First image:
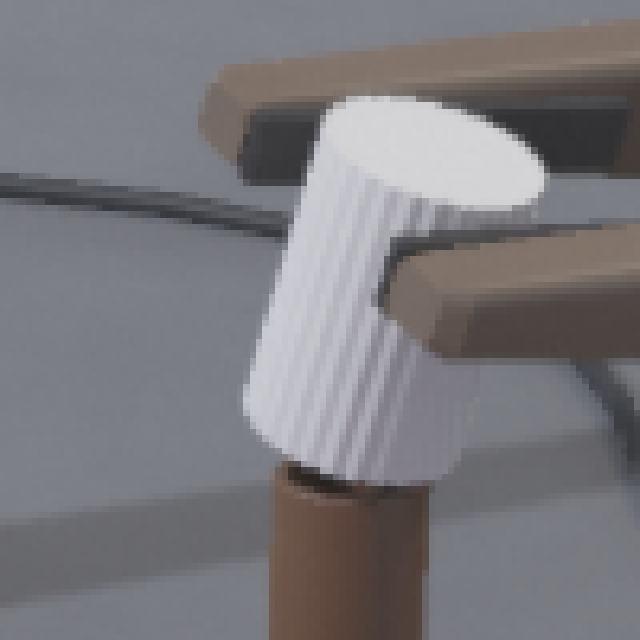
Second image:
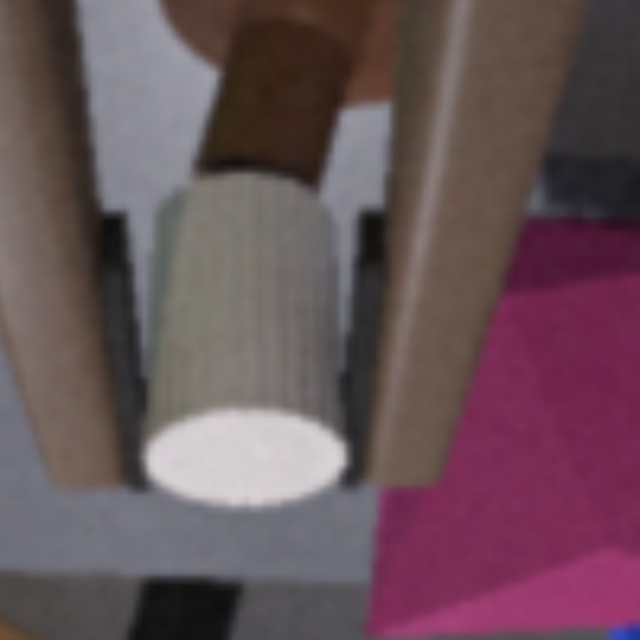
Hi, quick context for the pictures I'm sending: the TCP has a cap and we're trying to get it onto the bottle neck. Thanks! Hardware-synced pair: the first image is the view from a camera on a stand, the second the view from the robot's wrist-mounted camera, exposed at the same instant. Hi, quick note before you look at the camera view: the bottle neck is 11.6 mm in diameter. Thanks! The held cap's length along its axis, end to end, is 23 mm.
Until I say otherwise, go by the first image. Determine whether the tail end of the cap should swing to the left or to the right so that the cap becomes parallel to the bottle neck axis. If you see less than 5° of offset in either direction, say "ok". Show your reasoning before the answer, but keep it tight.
Leading end at [352, 425]
20 mm back along its center line: [424, 187]
If it were straight, that would be at [361, 163]
The difference has a component of 64.2 px to the right
At about 14.13 px/mm, that's 64.2 / 14.13 = 4.5 mm
Its tail end leans asin(4.5 / 20) = 13° that way, so its leading end points to the left
=> left

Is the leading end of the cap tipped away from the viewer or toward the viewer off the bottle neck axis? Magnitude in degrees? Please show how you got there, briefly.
If it were straight, the cap would be seen about 70° from end-on
It's seen about 62° from end-on
Its tail end leans 70 - 62 = 8° toward the viewer, so its leading end points away from the viewer
=> 8° away

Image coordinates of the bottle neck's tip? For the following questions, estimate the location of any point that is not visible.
[351, 473]

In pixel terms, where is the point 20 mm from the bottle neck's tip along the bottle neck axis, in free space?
[360, 213]

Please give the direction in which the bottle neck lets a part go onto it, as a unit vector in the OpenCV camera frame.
[-0.08, 0.95, 0.32]

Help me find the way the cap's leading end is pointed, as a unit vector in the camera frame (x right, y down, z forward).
[-0.32, 0.86, 0.41]

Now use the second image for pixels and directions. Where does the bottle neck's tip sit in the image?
[252, 192]

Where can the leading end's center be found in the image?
[242, 228]

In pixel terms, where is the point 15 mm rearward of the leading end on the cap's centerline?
[244, 375]

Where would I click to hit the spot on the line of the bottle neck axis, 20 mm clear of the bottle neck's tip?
[196, 392]

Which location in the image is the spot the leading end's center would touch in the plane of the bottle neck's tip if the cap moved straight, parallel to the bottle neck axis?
[252, 192]

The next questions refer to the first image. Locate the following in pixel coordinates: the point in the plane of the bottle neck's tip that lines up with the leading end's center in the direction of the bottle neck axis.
[351, 473]

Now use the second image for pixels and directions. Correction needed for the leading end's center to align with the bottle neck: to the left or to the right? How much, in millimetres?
0.0 mm
